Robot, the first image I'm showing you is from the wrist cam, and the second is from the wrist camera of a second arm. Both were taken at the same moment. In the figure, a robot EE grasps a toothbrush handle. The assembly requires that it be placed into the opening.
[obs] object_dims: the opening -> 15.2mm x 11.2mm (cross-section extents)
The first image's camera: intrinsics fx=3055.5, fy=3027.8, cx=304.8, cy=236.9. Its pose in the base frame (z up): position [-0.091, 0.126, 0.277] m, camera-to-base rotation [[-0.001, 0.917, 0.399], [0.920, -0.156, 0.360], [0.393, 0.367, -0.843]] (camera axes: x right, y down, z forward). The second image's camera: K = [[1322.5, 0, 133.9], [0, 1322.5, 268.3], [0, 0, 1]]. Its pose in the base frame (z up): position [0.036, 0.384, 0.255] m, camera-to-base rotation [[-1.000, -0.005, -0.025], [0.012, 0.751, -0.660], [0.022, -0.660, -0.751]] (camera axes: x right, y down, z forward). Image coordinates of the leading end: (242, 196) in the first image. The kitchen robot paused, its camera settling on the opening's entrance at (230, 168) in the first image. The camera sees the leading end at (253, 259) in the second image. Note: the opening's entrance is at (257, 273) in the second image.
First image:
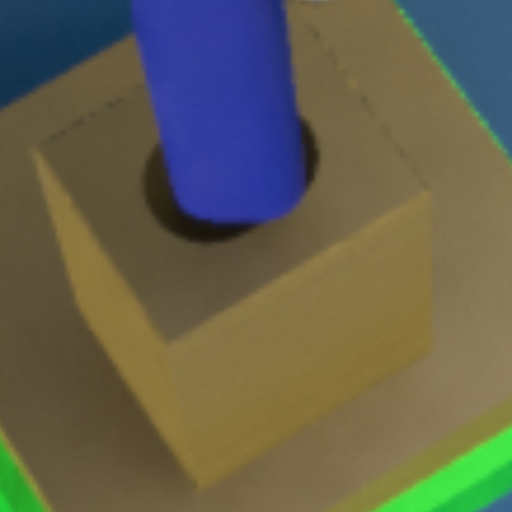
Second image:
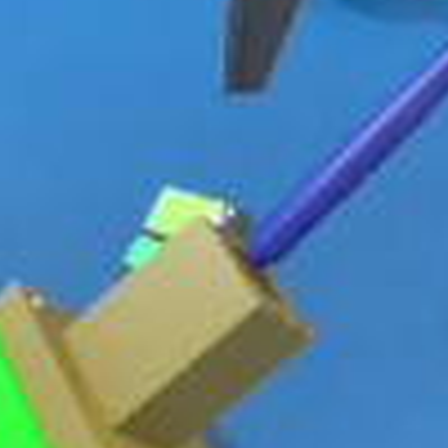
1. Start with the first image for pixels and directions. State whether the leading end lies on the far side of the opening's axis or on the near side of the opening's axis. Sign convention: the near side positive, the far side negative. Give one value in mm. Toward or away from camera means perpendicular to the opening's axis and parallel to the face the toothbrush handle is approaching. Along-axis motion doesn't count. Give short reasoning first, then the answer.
The first image: leading end at (242, 196), opening at (230, 168)
The second image: leading end at (253, 259), opening at (257, 273)
Let g be the gap along the axis, d the offset away from the first image's camera, and s the offset to the right in the first image
s ≈ 0.6 mm
In the first image it looks -2.4 mm out along the axis: 0.4 g + 0.92 d = -2.4
In the second image it looks 1.2 mm out along the axis: 0.98 g + 0.1 d - 0.16 s = 1.2
Solving: g = 1.7 mm, d = -3.3 mm
Answer: 3.3

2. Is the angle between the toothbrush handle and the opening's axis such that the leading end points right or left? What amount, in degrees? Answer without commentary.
Right, 1°

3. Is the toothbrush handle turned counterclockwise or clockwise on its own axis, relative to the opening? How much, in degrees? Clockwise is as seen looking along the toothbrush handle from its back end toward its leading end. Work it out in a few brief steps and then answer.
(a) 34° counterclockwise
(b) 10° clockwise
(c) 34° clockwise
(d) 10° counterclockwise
Across its leading end, its midline runs from (203, 196) to (281, 197)
Matched to the opening, that would run from (209, 217) to (275, 176)
So it's rolled about 34° clockwise
Answer: c

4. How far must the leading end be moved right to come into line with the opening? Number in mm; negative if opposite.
-0.6

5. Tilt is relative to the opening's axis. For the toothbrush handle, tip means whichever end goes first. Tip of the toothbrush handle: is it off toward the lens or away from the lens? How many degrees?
Away from the lens, 4°

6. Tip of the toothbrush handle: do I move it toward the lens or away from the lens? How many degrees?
Toward the lens, 4°

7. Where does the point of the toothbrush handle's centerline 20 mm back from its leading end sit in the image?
(226, 112)

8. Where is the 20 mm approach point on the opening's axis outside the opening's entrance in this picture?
(215, 66)

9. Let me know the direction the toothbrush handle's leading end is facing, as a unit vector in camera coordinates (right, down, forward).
[0.04, 0.31, 0.95]

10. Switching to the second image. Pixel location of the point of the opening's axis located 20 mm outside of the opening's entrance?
(334, 207)

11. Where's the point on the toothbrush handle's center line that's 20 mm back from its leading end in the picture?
(325, 187)

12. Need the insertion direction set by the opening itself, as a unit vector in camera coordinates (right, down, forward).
[-0.72, 0.64, 0.25]

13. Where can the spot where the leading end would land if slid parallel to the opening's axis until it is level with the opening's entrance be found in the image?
(246, 265)

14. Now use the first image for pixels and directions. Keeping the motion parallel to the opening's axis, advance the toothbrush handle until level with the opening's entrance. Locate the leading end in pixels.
(243, 204)

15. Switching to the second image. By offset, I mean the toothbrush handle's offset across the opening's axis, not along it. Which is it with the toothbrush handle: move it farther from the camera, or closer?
Move it farther from the camera, 2.3 mm.

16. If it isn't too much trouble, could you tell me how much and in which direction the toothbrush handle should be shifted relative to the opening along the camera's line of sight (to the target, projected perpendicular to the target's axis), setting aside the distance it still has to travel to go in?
2.3 mm away from the camera
